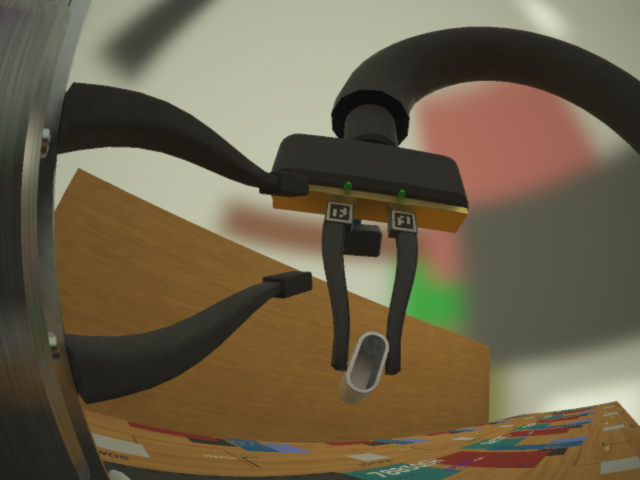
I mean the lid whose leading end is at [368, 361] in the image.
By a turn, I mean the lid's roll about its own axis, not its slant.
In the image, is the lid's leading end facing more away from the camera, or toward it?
Toward
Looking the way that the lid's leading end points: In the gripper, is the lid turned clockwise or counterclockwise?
Counterclockwise
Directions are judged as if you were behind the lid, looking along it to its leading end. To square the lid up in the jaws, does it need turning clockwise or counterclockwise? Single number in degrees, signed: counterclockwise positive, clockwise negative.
-15
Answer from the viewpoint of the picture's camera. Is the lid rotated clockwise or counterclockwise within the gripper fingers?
Clockwise
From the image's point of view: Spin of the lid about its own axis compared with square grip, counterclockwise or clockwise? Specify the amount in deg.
15° clockwise
